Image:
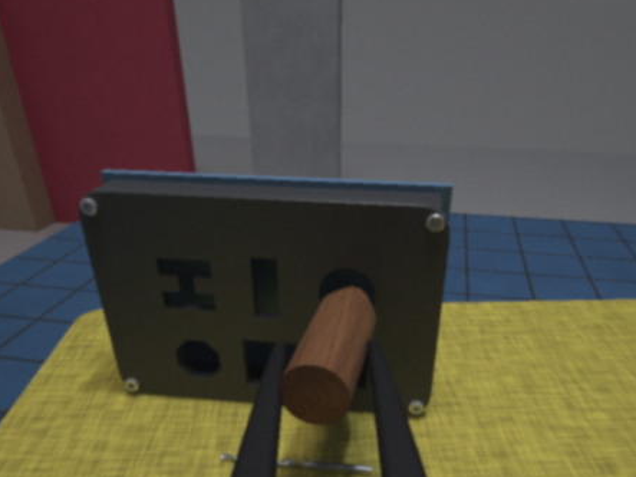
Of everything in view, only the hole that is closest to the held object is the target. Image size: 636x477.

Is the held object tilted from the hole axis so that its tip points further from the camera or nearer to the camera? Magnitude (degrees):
1 deg nearer
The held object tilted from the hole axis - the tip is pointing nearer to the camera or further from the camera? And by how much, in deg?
1 deg nearer
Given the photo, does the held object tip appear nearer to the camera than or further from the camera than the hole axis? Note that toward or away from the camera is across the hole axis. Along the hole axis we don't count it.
Further
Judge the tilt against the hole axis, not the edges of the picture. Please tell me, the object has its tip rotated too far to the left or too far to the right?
Too far to the right.
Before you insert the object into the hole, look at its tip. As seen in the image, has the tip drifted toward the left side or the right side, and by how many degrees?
The right side, 4 degrees
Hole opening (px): (346, 294)
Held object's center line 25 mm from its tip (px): (339, 335)
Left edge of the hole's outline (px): (319, 287)
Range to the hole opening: 20.4 cm
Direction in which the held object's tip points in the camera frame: [0.20, -0.54, 0.82]
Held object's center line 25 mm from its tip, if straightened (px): (345, 335)
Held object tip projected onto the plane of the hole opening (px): (353, 301)
